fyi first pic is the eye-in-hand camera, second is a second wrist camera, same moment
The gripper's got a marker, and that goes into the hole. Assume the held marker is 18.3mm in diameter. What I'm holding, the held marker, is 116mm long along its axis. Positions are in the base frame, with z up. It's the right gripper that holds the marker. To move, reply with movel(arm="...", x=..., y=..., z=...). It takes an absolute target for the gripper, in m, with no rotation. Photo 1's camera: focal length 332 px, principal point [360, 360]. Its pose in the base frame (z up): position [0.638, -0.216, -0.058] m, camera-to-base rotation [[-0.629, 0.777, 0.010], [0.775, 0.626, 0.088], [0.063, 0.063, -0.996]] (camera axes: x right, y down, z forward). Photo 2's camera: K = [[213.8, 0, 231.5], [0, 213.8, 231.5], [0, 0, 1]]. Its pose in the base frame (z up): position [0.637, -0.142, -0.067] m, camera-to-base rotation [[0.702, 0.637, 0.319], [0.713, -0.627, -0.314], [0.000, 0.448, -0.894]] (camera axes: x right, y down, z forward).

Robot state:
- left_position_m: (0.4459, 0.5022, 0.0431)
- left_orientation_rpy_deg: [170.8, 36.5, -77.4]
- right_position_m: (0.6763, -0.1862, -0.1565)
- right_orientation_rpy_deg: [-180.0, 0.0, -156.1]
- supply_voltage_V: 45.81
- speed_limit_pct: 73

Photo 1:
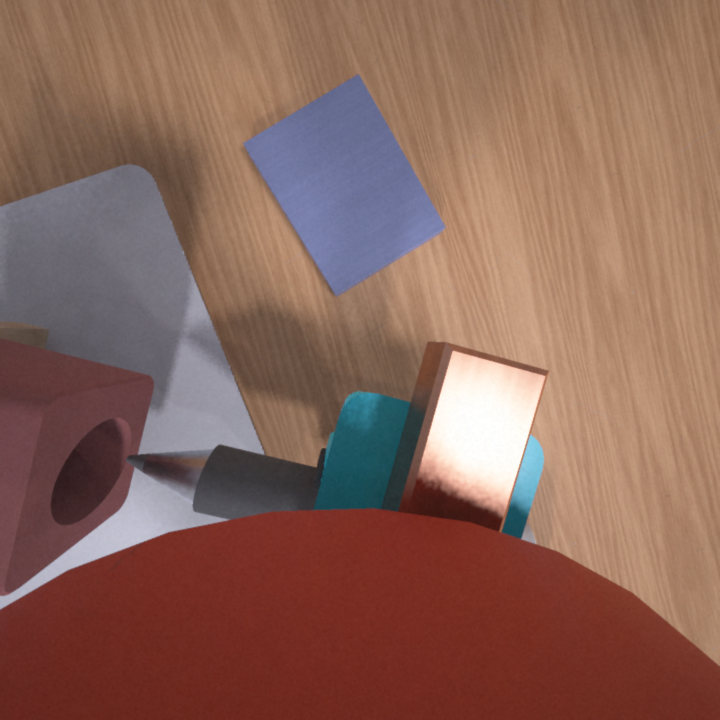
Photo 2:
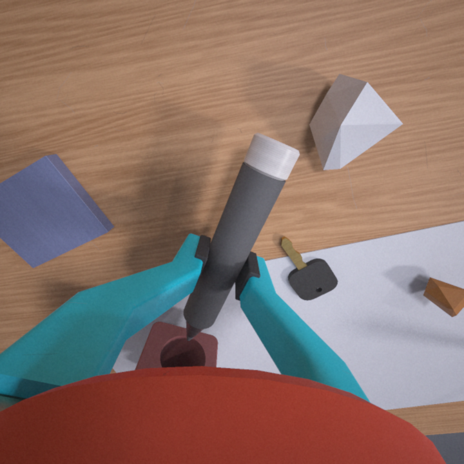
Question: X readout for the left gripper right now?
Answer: 0.4459
